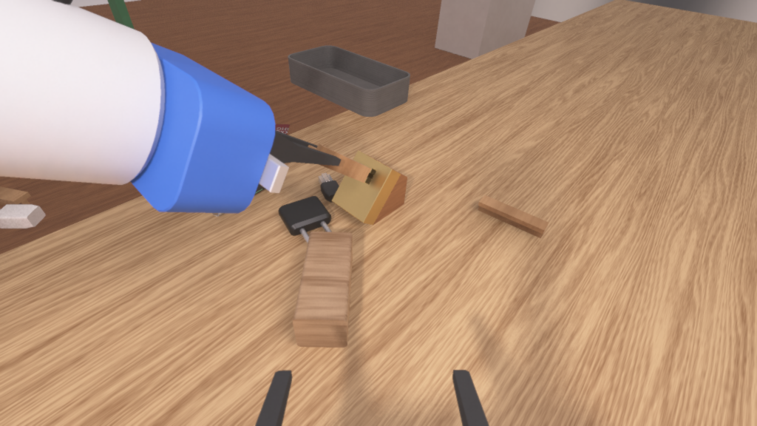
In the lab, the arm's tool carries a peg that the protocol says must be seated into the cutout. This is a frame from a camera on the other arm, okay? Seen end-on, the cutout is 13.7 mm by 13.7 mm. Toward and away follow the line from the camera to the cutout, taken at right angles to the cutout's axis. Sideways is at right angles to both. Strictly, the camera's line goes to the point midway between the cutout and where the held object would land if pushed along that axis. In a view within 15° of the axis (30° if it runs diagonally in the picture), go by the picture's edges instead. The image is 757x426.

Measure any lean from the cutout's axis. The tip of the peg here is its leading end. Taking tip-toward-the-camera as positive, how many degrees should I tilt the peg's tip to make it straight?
-4 degrees
